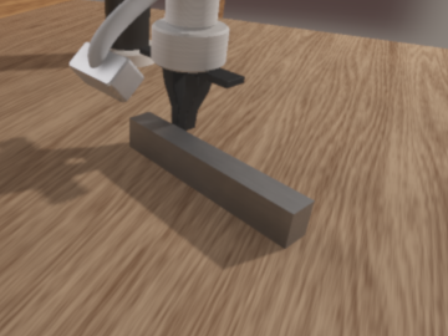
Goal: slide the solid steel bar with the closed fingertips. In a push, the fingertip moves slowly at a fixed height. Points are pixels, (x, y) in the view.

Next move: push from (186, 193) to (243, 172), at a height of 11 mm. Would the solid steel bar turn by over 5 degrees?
Yes
